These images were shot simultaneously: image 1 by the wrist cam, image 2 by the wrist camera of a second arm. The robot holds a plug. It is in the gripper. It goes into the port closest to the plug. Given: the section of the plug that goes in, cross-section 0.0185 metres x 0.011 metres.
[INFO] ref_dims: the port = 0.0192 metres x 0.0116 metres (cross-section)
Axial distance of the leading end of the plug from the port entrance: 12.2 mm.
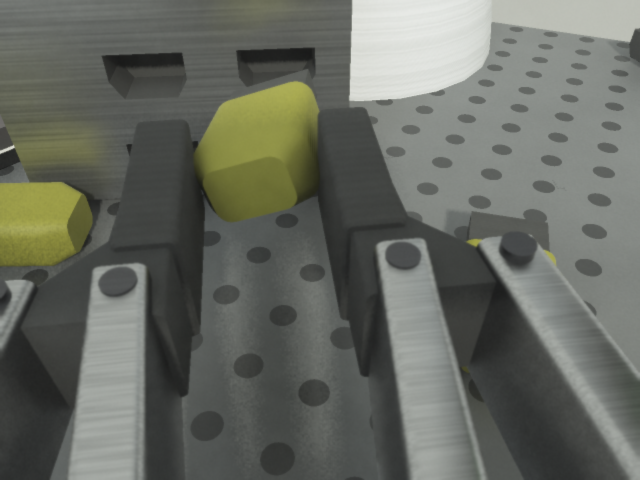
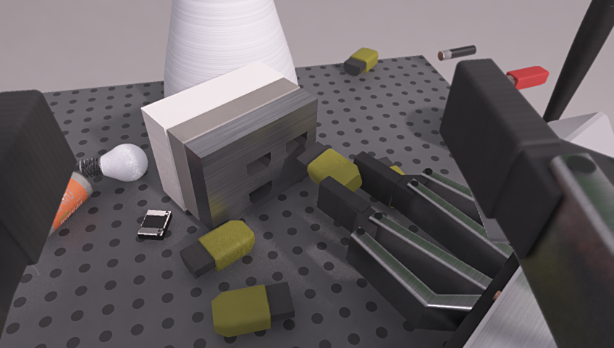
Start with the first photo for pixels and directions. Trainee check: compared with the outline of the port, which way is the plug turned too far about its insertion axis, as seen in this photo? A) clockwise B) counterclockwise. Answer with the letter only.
B
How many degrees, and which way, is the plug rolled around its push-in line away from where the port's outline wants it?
17.1° counterclockwise.
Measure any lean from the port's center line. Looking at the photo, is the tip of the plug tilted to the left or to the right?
To the right.
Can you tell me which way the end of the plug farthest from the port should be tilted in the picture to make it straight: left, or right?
Right
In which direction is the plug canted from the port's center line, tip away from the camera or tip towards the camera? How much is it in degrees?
away, 6.5°
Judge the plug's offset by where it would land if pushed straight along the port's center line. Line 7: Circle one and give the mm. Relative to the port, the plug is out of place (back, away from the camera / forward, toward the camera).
Back, away from the camera, 2.0 mm
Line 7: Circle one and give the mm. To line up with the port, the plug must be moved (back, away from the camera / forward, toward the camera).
Forward, toward the camera, 2.0 mm
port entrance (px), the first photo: (277, 71)
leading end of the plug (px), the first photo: (278, 101)
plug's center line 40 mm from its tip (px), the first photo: (252, 183)
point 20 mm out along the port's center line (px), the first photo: (278, 109)
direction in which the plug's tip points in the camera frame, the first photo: [0.06, -0.57, 0.82]
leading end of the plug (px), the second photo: (309, 155)
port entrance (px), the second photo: (296, 144)
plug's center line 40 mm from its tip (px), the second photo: (349, 184)
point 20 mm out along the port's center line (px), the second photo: (317, 158)
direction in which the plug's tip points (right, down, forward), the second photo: [-0.59, -0.47, 0.66]
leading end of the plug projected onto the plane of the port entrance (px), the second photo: (296, 146)
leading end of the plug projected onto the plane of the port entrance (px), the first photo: (277, 79)
